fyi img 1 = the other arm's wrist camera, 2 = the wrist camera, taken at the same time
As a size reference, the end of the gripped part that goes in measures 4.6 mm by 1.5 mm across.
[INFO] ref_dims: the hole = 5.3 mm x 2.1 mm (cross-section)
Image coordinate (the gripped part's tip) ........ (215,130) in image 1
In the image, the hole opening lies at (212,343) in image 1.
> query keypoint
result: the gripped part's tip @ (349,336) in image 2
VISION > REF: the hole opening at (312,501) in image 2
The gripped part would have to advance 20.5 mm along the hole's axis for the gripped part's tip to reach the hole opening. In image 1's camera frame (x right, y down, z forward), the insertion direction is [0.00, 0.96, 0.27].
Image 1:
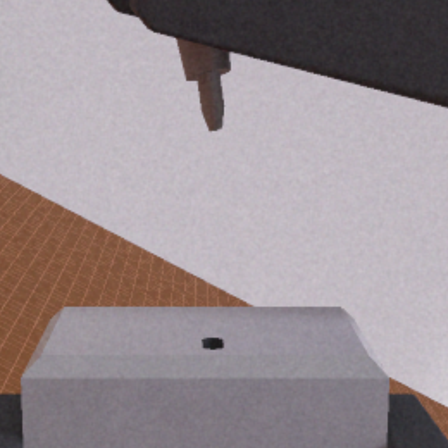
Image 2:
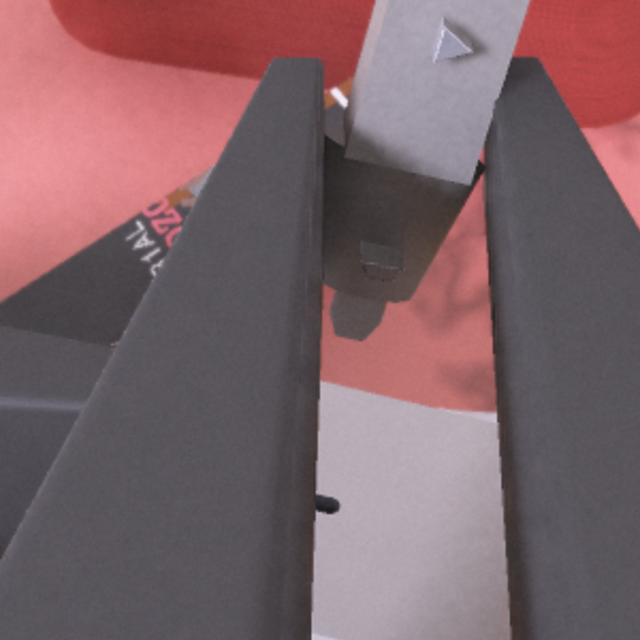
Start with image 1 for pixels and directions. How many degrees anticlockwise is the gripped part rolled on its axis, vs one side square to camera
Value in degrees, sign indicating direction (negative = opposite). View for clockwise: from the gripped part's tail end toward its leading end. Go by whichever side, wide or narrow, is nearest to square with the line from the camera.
+14
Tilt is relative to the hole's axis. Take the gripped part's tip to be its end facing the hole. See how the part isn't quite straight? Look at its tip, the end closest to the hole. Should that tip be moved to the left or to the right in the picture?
Left
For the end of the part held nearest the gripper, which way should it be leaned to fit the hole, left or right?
right
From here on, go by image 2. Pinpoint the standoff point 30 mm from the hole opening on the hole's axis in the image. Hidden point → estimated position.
(344,243)
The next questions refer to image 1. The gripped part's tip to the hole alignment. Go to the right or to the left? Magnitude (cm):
0.02 cm left
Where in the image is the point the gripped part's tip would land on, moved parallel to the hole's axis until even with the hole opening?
(214,340)
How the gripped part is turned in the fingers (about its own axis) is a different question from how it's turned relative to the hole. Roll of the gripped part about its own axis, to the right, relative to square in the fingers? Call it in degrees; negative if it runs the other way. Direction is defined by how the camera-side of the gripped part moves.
+2
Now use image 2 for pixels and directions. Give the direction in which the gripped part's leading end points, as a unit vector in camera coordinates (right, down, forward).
[-0.26, 0.88, 0.40]
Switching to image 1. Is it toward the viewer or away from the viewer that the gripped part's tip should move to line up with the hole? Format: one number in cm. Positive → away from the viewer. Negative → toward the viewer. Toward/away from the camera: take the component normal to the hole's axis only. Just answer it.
-0.15
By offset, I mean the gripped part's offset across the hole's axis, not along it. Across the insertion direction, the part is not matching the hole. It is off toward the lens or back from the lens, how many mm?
Back from the lens, 1.5 mm.
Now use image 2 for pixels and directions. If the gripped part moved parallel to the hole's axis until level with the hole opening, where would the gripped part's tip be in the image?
(327,506)
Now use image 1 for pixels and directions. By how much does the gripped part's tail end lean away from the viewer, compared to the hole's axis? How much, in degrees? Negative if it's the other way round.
+7
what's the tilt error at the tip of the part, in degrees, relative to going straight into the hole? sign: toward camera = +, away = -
+7°
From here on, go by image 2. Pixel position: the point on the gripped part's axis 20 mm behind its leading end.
(409,135)
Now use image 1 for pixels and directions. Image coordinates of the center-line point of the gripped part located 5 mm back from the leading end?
(208,76)
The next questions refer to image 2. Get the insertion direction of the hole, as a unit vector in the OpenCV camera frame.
[-0.11, 0.85, 0.51]
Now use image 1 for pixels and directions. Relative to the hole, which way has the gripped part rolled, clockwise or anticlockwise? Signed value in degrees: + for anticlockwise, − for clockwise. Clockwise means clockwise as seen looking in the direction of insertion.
+13
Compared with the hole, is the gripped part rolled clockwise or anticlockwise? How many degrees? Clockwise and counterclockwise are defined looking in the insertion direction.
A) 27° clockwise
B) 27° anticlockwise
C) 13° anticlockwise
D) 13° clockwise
C
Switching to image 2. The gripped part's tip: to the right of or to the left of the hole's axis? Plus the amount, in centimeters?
0.14 cm right
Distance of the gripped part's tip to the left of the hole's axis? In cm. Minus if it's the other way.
-0.14
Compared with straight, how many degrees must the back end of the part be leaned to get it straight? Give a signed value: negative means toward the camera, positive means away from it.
-7°
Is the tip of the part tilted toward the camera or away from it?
toward
